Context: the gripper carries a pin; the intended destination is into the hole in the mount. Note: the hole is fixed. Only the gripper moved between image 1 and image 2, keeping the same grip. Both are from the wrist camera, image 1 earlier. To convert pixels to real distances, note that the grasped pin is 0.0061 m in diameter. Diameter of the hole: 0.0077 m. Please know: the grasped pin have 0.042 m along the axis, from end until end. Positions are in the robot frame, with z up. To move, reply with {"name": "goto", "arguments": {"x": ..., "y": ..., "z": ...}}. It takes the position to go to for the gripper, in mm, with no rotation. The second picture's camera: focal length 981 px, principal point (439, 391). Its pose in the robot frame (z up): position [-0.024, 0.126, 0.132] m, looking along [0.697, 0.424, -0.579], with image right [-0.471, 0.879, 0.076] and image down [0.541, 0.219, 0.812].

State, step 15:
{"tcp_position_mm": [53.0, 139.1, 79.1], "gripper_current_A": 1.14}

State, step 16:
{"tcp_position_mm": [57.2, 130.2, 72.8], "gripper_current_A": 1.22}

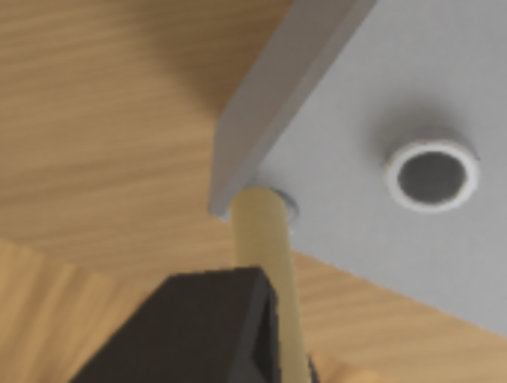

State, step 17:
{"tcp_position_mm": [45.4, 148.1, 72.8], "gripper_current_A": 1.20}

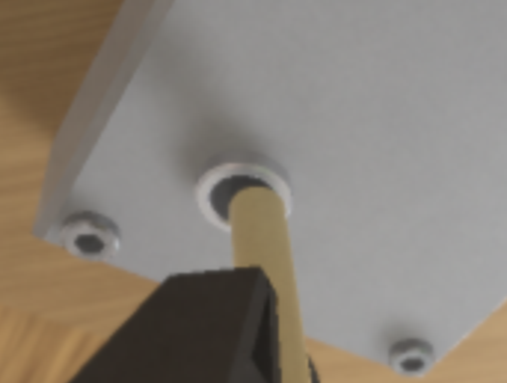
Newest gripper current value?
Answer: 1.20 A
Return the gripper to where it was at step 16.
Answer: {"name": "goto", "arguments": {"x": 57.2, "y": 130.2, "z": 72.8}}
